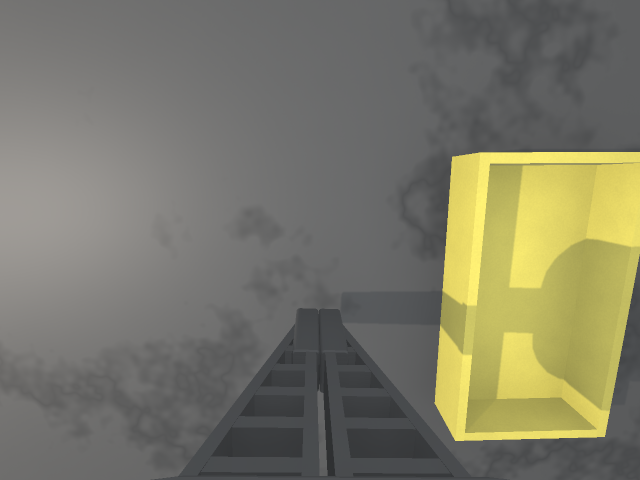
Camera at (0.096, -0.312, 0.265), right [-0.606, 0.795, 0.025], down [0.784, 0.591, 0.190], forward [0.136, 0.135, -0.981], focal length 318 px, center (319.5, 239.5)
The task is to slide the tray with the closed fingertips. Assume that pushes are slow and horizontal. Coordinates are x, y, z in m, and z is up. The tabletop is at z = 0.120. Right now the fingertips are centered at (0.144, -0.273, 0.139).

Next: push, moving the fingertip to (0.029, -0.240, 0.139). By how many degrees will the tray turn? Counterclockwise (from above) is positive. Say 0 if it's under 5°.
-30

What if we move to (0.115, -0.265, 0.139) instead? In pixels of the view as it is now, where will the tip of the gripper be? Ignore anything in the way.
(375, 284)

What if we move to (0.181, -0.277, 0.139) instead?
(260, 382)

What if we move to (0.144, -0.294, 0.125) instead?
(280, 285)
